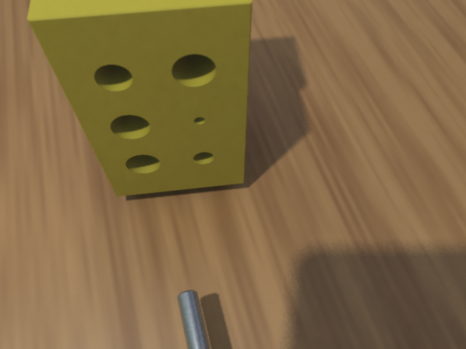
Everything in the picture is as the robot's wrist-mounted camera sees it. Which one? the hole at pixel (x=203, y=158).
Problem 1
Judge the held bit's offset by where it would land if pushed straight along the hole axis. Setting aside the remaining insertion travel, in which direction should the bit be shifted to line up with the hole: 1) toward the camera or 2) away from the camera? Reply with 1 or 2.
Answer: 1

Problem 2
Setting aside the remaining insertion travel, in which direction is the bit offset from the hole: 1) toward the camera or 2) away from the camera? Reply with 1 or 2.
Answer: 2

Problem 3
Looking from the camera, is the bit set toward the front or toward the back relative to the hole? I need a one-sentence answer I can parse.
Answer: It is set toward the back.

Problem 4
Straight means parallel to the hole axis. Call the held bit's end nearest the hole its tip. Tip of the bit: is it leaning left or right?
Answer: Left.

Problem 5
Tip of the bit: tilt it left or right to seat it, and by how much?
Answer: Right by 8°

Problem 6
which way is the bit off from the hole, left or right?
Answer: left
